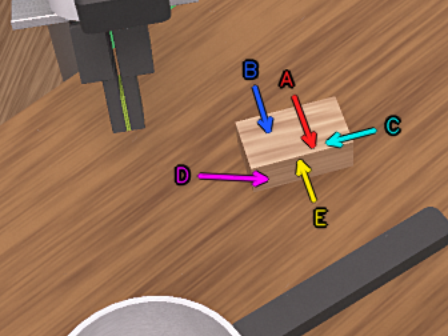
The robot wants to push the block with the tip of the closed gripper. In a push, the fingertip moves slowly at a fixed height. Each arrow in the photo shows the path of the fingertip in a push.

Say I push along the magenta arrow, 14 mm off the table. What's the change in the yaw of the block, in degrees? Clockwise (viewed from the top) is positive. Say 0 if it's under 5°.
-11
